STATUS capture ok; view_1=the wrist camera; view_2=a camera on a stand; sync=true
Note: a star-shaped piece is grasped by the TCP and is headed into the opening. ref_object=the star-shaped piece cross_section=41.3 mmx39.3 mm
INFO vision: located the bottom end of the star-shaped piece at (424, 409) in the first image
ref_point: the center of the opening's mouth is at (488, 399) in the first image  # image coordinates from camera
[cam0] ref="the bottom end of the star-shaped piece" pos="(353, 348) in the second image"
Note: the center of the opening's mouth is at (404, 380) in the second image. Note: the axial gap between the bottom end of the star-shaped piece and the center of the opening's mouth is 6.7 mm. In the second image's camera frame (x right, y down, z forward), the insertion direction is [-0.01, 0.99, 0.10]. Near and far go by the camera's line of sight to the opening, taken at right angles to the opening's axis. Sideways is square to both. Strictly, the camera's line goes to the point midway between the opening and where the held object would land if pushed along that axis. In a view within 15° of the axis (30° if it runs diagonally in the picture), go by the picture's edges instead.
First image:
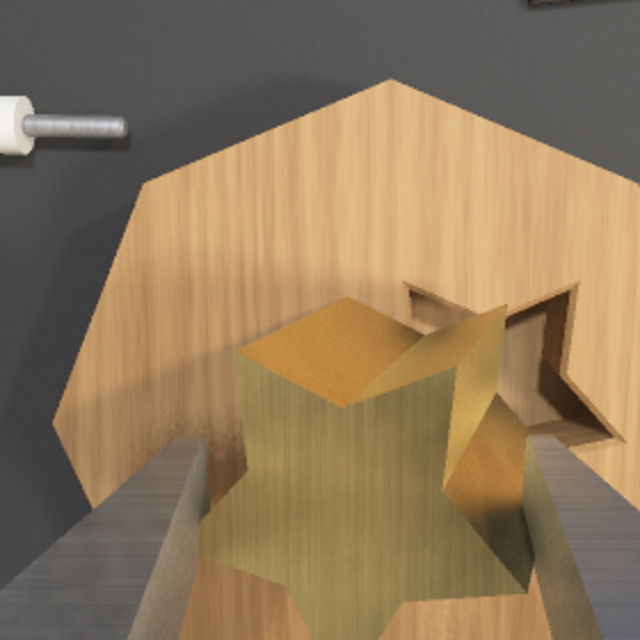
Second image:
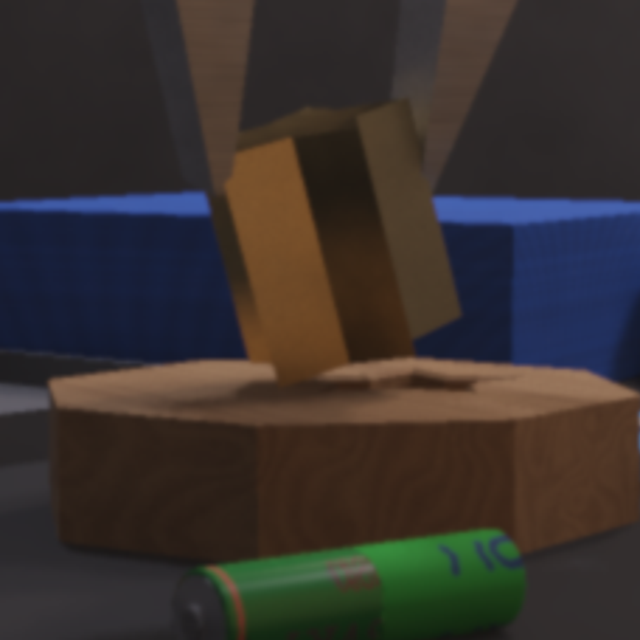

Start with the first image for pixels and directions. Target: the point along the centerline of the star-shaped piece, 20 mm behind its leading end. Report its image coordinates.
(393, 448)
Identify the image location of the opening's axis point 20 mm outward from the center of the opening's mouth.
(507, 436)
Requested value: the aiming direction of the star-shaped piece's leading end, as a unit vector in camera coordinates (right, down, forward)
[0.28, -0.12, 0.95]
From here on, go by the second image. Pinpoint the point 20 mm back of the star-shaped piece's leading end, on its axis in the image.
(327, 246)
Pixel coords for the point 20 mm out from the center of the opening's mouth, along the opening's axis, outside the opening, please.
(404, 275)
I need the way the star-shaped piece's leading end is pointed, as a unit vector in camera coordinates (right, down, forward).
[0.20, 0.94, 0.27]
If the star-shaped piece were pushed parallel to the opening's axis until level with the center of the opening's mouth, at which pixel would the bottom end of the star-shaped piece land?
(353, 383)
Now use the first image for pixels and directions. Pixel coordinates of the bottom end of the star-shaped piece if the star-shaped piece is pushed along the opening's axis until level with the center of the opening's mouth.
(421, 397)
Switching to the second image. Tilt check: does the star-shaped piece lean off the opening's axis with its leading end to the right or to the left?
right
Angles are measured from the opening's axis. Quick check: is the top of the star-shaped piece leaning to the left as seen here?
Yes.
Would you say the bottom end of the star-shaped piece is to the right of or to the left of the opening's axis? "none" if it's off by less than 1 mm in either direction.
left
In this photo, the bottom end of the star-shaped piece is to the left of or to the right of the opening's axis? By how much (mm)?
left, 9.6 mm
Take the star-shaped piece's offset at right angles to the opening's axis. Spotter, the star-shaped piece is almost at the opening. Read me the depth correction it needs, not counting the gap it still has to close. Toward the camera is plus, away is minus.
-5.7 mm
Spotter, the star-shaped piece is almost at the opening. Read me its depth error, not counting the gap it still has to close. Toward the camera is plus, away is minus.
+5.7 mm
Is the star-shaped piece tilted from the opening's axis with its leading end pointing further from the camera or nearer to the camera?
further
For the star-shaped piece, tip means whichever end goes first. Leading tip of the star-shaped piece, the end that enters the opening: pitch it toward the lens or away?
Toward the lens
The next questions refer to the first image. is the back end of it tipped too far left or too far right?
left
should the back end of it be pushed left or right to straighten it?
right
